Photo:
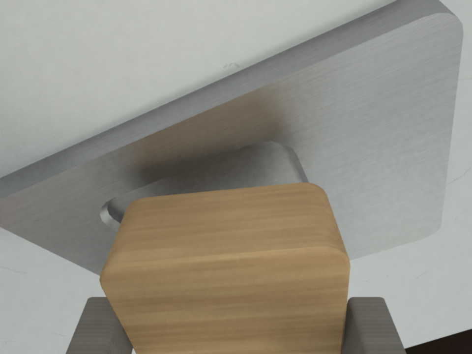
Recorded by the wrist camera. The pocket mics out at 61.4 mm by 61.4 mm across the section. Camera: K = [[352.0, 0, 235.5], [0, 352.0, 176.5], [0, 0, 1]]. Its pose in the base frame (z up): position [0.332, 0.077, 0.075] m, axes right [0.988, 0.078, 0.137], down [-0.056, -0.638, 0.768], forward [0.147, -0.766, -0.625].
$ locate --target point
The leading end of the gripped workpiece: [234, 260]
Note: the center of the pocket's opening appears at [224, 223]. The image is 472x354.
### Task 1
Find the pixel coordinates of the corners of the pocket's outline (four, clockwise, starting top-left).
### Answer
[93, 210], [281, 137], [325, 233], [189, 276]

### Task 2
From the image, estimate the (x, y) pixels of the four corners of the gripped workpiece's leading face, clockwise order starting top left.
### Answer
[122, 200], [325, 180], [321, 307], [168, 318]

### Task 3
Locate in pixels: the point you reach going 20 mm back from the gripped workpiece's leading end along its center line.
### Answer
[234, 316]

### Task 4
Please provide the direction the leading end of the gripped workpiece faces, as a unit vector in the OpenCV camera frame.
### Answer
[0.00, -0.57, 0.82]

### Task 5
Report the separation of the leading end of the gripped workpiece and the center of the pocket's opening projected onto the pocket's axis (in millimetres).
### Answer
16.4 mm

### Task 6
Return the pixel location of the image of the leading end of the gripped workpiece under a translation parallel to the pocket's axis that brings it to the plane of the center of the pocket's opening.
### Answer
[228, 217]

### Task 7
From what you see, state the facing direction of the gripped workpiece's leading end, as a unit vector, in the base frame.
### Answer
[0.15, -0.27, -0.95]

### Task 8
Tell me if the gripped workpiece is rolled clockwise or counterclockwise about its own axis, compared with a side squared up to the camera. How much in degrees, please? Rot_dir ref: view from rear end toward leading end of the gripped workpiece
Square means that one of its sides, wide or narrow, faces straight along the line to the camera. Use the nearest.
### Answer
counterclockwise, 7 deg

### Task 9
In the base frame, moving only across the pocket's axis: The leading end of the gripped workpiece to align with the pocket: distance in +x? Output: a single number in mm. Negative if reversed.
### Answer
-1.0

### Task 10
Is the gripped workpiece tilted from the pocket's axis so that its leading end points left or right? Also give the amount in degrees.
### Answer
right, 7 deg

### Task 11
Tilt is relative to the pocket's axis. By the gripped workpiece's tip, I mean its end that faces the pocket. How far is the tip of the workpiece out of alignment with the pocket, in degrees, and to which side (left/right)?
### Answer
7 degrees, right

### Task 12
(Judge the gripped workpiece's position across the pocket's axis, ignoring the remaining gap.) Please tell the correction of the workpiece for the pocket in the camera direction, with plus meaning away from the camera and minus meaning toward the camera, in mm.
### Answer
+3.8 mm

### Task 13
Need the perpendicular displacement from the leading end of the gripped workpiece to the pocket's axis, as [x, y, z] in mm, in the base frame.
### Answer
[-1.0, -4.0, 0.0]

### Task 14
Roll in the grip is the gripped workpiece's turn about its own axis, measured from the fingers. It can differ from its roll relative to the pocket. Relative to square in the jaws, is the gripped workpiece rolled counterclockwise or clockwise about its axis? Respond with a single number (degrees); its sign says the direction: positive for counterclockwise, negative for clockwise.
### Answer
7

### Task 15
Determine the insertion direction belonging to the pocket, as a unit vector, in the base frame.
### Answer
[0.00, 0.00, -1.00]

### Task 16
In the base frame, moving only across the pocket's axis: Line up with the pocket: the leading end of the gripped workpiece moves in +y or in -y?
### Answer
-y

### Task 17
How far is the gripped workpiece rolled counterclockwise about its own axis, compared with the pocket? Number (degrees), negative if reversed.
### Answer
-17

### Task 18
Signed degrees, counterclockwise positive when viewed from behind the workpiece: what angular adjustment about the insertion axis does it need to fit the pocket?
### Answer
+17

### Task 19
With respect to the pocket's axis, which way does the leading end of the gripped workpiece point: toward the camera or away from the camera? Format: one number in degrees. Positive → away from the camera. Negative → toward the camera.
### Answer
17

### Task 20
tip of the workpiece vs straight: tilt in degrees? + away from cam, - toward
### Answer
+17°
